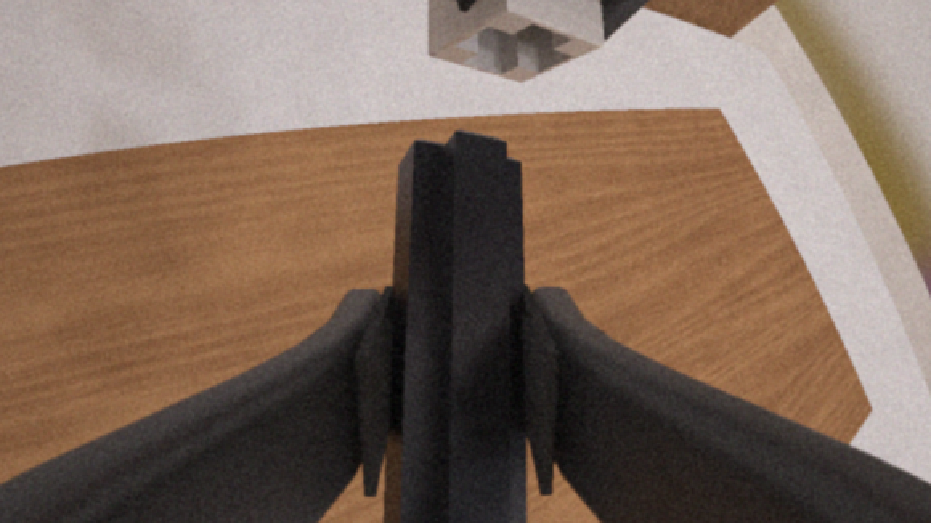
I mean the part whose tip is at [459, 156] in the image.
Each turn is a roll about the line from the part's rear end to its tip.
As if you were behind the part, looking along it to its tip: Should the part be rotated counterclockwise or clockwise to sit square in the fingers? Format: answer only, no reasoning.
counterclockwise
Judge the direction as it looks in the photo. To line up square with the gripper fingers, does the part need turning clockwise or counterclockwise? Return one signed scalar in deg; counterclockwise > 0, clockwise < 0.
21
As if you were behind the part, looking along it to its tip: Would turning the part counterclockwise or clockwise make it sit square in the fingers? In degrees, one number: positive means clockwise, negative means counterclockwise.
-21
